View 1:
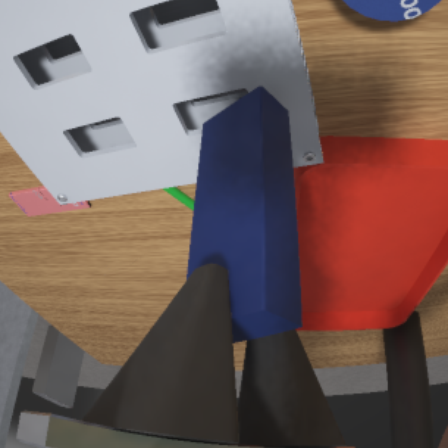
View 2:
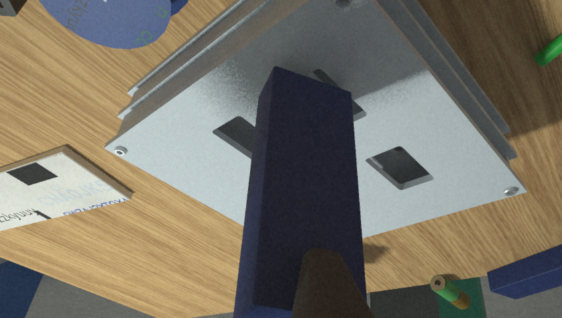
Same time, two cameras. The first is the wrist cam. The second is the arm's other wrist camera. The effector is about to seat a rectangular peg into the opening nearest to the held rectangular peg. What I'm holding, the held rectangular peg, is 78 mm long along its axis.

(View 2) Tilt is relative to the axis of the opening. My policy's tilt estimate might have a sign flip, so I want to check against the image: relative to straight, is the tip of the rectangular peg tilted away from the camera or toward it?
The tip is tilted away from the camera.
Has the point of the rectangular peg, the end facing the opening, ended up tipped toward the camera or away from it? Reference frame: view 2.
Away from it
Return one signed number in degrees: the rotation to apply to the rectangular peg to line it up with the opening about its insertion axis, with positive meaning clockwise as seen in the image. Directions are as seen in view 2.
26
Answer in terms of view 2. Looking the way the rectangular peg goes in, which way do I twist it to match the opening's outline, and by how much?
Clockwise, 26°
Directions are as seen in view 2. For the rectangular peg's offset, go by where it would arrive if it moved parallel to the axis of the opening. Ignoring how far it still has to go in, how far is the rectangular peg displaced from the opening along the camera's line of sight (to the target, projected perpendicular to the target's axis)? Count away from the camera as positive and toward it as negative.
-9.0 mm
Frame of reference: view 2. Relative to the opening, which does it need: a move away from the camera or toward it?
away
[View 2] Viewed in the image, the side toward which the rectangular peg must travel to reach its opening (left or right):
Right
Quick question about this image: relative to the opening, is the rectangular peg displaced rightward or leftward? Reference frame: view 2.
It's displaced leftward.
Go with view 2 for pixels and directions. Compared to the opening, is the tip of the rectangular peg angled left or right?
Left.
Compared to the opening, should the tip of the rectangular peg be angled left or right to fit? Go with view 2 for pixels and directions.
Right.
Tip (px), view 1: [245, 117]
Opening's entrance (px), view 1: [215, 113]
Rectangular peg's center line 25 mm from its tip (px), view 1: [244, 170]
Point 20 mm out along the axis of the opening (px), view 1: [210, 149]
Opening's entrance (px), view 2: [326, 102]
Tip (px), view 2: [304, 95]
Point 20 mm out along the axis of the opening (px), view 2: [324, 145]
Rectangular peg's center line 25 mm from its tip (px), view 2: [303, 151]
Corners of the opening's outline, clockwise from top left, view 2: [281, 89], [319, 67], [368, 114], [331, 132]
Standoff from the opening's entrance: 6.0 mm
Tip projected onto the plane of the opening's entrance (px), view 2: [305, 83]
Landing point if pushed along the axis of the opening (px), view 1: [245, 107]
